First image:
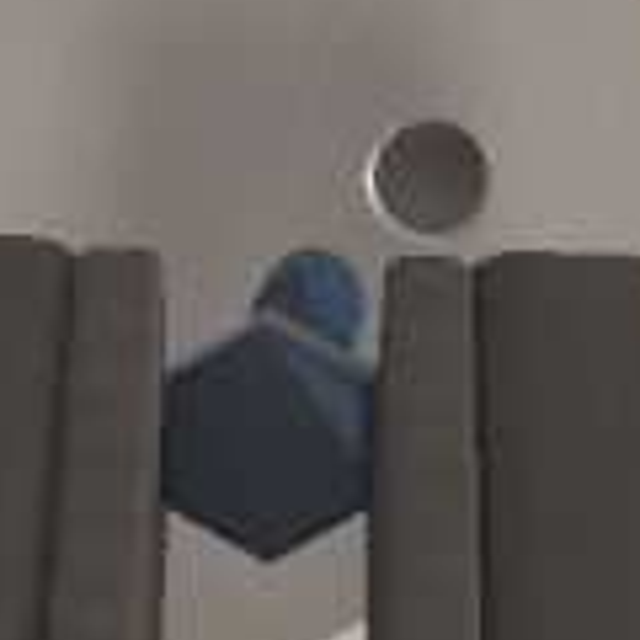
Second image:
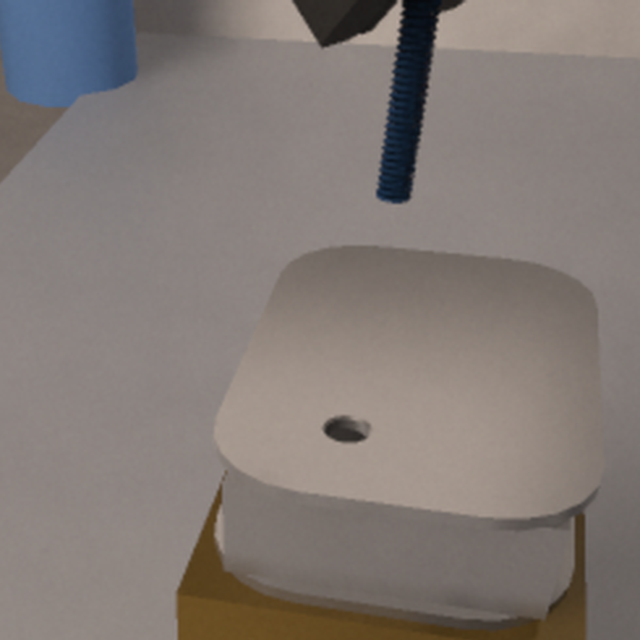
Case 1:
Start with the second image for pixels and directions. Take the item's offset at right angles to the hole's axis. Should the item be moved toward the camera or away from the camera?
toward the camera
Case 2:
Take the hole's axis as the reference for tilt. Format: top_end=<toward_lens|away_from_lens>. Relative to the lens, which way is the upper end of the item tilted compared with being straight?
top_end=away_from_lens
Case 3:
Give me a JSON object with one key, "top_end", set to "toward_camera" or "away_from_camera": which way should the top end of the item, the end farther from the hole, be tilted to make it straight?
{"top_end": "toward_camera"}
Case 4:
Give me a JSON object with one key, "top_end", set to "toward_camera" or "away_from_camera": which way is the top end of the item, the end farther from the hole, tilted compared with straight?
{"top_end": "away_from_camera"}
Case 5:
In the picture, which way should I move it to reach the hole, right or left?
left
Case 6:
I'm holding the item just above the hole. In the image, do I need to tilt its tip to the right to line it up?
Yes
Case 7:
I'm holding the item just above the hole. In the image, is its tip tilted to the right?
No
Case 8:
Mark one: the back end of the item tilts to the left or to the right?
right
